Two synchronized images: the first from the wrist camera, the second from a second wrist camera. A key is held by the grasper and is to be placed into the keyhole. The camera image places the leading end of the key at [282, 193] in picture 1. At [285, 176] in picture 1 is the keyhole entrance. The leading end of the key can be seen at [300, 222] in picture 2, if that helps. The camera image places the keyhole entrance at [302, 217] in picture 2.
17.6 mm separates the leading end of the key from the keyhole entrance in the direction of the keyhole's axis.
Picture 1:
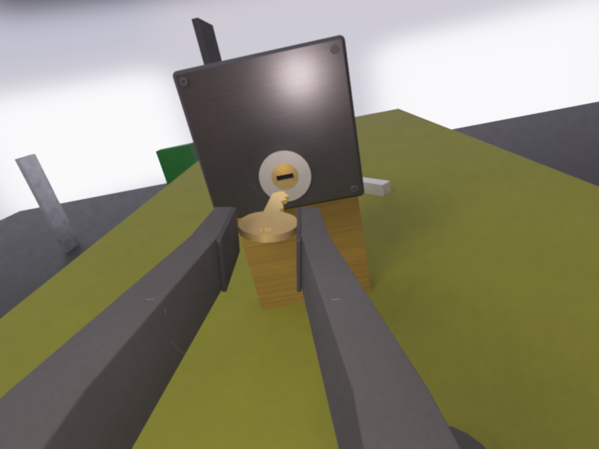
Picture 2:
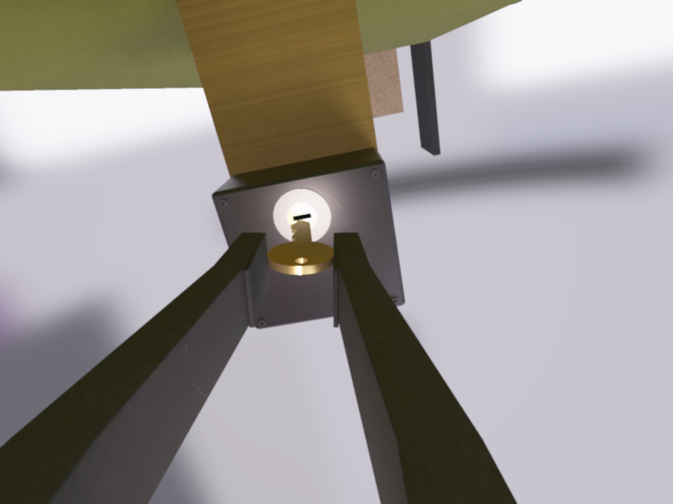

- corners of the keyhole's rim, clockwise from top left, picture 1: [276, 176], [293, 172], [294, 177], [277, 180]
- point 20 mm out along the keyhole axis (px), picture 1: [283, 188]
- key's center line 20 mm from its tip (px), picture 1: [275, 208]
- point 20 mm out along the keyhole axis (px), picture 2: [298, 231]
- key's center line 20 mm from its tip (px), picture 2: [300, 238]
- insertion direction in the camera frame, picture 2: [0.00, -0.40, 0.92]
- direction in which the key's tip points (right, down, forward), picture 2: [-0.09, -0.38, 0.92]
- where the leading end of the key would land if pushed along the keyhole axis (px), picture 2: [303, 210]
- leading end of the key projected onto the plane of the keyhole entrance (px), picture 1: [283, 183]
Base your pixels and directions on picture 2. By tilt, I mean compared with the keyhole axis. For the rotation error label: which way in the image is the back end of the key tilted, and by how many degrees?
Right, 5°
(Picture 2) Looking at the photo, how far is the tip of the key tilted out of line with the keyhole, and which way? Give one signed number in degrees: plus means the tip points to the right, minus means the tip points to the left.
-5°
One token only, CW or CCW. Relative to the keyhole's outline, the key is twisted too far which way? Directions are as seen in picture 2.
CW
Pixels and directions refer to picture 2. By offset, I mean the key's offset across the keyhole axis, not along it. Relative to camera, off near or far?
Near
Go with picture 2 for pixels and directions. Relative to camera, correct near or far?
Far
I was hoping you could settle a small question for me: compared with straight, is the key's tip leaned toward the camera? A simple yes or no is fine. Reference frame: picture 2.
No
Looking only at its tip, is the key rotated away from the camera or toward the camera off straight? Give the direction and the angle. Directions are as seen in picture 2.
Away from the camera, 2°
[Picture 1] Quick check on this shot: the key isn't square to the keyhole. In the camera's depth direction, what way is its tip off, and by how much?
Toward the camera, 2°
